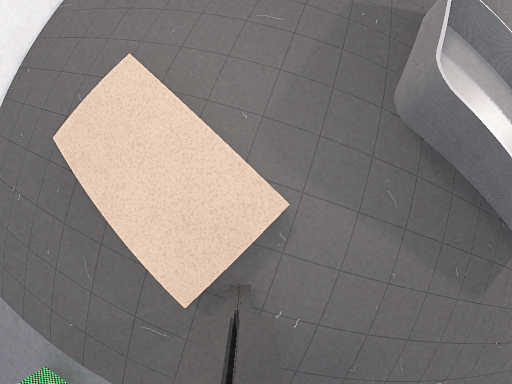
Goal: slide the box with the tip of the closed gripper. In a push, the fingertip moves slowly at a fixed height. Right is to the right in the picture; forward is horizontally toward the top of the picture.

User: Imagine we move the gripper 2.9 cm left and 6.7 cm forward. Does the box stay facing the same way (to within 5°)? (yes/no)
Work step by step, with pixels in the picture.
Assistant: The push goes from (240, 296) to (194, 188).
In the picture, it goes mostly up.
The center of mass is at (153, 168). Projected to the push's height, it's at (158, 170).
The push's line passes right of the center of mass.
Pushing up, right of the center of mass, turns it counterclockwise.
Answer: no
